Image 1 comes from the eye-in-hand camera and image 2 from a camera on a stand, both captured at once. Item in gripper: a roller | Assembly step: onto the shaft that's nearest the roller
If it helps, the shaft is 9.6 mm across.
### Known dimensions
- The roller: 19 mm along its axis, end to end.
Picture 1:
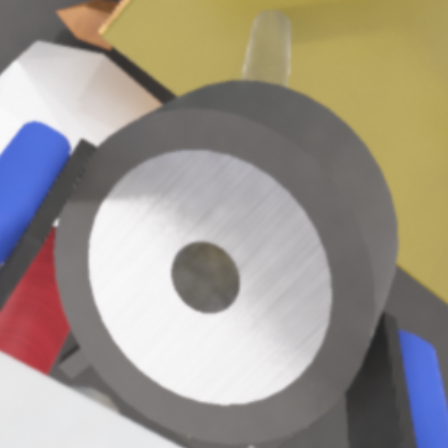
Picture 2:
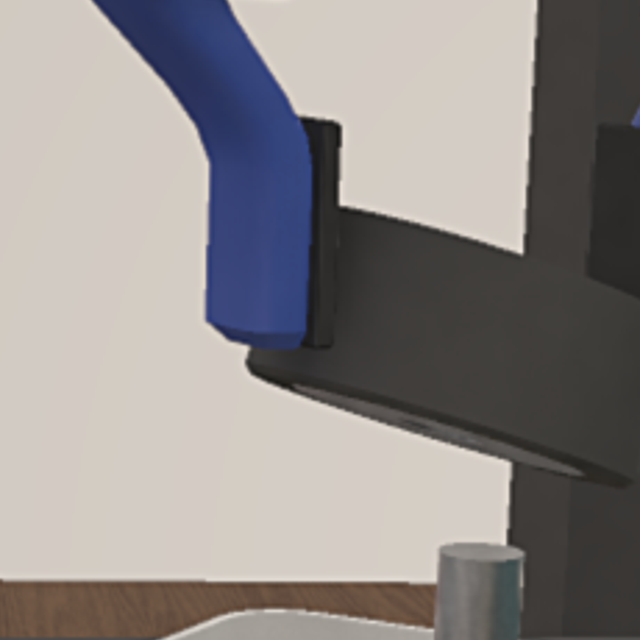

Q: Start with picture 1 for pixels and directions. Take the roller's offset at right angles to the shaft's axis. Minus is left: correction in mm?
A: -0.9 mm

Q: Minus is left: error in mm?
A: 0.9 mm

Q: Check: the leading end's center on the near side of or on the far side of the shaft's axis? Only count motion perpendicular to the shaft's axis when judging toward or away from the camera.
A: Far side

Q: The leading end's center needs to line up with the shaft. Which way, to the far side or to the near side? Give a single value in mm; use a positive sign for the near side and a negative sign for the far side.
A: 5.2

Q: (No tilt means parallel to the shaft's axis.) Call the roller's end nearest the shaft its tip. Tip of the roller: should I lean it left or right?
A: Left.

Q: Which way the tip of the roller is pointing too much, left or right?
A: It points too much to the right.

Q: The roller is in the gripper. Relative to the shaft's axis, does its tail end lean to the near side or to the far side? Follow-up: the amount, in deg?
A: 8° to the near side
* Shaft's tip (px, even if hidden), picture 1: [255, 151]
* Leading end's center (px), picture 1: [253, 223]
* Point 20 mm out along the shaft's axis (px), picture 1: [247, 217]
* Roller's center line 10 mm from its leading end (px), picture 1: [230, 249]
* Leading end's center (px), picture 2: [440, 431]
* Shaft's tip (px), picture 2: [481, 551]
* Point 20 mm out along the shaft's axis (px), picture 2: [490, 375]
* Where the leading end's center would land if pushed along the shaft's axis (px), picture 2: [435, 547]
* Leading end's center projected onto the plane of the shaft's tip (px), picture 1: [258, 180]

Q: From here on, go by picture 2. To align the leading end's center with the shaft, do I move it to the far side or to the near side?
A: Near side
